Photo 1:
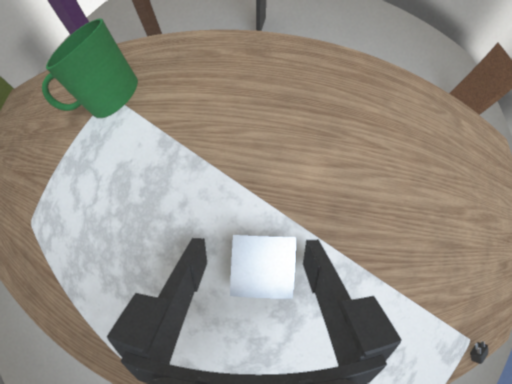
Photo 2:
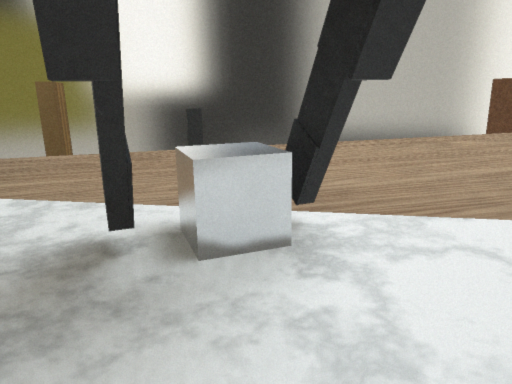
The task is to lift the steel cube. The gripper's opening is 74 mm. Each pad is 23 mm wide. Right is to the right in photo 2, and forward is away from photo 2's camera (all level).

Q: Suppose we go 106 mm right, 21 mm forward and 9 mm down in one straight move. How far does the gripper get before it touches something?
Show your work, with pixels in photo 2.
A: Path of the gripper's tip: [214, 198] to [423, 202]
Height above the table: 16 mm to 7 mm
After 22 mm, a finger hits the steel cube at [193, 159].
Answer: About 22 mm
